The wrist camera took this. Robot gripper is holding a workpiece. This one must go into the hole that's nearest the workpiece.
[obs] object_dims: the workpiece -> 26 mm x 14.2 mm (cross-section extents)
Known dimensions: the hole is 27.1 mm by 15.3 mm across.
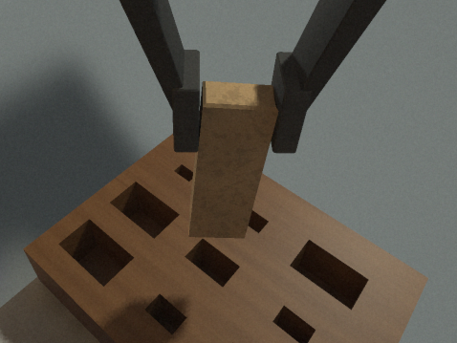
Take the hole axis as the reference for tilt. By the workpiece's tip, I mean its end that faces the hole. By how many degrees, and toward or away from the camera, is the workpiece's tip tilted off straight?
2 degrees, toward the camera.

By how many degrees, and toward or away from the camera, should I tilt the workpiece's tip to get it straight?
2 degrees, away from the camera.

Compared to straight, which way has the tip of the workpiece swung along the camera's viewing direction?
Toward the camera

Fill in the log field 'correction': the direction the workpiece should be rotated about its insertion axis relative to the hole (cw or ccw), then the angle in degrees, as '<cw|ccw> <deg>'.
cw 41

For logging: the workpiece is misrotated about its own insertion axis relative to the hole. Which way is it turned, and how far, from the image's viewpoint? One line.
counterclockwise 41 degrees

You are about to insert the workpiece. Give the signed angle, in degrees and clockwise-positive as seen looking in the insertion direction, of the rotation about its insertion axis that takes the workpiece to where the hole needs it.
+41°

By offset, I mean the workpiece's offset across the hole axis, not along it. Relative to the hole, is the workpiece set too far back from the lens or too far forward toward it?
Too far forward toward the lens, 3.8 mm.

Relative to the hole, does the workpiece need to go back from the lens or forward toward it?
Back from the lens, 3.8 mm.

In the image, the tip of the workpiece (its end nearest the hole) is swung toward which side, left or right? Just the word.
left
